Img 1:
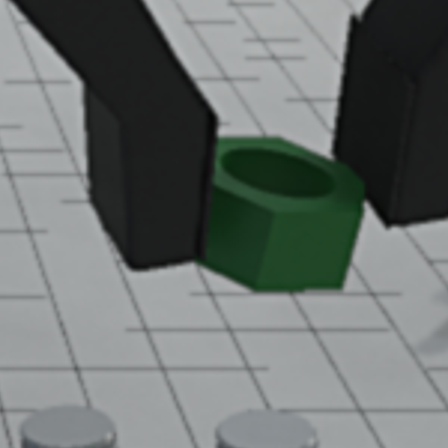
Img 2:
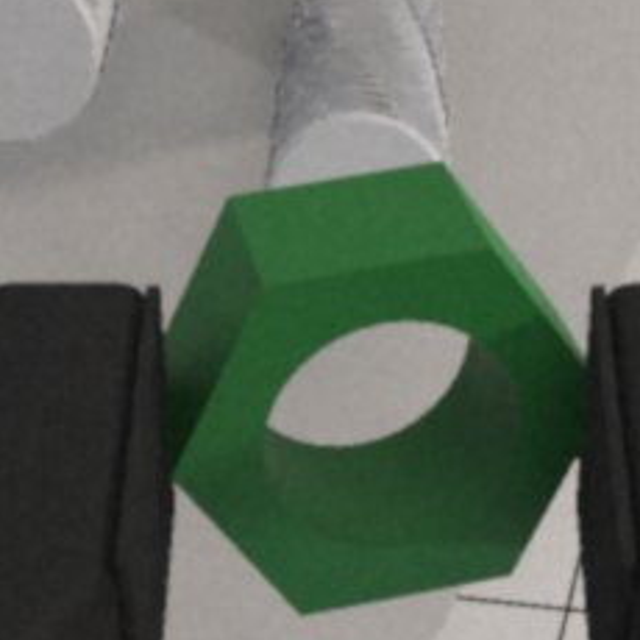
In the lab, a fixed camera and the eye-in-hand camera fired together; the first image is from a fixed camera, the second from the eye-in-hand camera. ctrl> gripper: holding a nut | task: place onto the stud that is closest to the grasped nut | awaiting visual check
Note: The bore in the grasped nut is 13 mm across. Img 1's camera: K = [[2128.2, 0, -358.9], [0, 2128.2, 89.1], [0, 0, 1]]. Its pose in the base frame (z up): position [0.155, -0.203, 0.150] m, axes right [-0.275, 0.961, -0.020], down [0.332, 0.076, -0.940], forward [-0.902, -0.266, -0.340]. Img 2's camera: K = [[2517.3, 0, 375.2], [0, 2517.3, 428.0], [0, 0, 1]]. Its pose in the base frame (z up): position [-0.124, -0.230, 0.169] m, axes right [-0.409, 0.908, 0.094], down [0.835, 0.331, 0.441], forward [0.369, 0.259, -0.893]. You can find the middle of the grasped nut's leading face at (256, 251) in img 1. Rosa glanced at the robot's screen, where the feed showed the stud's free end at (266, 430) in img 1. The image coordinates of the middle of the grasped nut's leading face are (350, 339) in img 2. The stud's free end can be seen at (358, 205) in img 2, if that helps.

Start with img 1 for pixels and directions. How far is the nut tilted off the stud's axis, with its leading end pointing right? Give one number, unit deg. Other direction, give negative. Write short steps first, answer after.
Leading end at (256, 251)
10 mm back along its center line: (276, 174)
If it were straight, that would be at (253, 171)
The difference has a component of 23.0 px right
At about 9.18 px/mm, that's 23.0 / 9.18 = 2.5 mm
Its tail end leans asin(2.5 / 10) = 14° that way, so its leading end points left
=> -14
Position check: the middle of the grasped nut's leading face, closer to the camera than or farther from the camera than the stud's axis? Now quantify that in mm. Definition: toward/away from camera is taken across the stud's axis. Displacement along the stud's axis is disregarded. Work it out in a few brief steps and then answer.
Img 1: leading end at (256, 251), stud at (266, 430)
Img 2: leading end at (350, 339), stud at (358, 205)
Let g be the gap along the axis, d the offset away from img 1's camera, and s the offset to the right in img 1
s ≈ -0.3 mm
In img 1 it looks 20.3 mm out along the axis: 0.88 g + 0.47 d = 20.3
In img 2 it looks 7.1 mm out along the axis: 0.32 g - 0.88 d + 0.34 s = 7.1
Solving: g = 23.0 mm, d = 0.2 mm
=> Farther, 0.2 mm
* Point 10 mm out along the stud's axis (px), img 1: (263, 353)
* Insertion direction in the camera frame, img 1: [0.12, 0.94, 0.31]
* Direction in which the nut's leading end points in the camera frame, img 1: [-0.11, 0.91, 0.40]
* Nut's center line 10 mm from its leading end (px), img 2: (392, 436)
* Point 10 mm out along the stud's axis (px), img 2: (357, 261)
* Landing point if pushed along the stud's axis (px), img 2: (354, 200)
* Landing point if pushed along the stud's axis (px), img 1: (263, 429)
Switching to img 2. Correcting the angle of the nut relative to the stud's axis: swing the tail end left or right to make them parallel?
Left
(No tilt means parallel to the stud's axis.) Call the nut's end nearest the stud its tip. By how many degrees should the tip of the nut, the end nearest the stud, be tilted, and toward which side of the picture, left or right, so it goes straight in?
13° to the right
